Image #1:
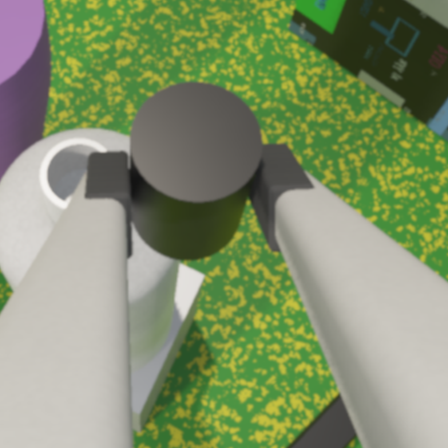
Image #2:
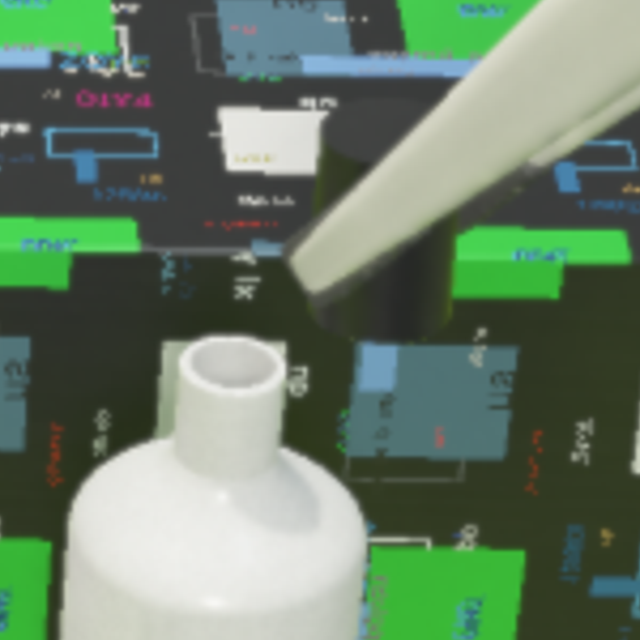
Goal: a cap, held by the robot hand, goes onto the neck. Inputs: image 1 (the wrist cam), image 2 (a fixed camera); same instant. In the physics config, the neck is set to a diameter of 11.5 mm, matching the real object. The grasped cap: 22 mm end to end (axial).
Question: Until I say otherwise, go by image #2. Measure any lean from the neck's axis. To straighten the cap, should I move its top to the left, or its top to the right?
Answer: Top to the right

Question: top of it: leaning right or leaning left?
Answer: left

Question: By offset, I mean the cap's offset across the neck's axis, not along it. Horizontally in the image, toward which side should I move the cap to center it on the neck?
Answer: The left.

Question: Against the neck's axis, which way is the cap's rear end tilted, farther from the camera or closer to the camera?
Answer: farther

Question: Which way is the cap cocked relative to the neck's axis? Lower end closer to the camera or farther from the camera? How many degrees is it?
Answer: closer, 3°

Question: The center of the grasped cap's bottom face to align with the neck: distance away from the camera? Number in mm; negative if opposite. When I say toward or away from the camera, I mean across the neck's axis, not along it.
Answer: -7.0
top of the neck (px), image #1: [78, 173]
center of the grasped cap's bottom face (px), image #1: [185, 207]
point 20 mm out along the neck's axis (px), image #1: [67, 118]
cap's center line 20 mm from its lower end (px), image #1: [195, 146]
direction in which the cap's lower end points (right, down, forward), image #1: [0.00, 0.43, 0.90]
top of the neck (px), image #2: [233, 364]
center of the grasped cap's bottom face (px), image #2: [379, 310]
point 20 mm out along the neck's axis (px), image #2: [247, 205]
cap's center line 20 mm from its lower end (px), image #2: [390, 146]
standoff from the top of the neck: 4.1 mm
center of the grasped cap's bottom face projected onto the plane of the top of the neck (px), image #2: [375, 342]
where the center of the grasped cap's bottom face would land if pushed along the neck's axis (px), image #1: [184, 216]
